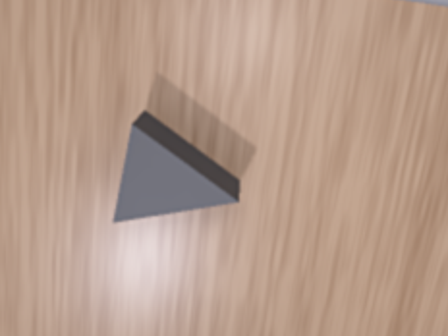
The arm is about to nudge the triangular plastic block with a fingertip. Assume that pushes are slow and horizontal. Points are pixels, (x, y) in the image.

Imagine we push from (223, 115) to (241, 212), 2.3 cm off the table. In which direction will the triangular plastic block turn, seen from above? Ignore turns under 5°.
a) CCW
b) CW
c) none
b

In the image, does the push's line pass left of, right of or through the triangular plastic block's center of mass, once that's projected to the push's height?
Right of it

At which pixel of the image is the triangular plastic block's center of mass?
(166, 173)

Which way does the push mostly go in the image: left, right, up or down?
down
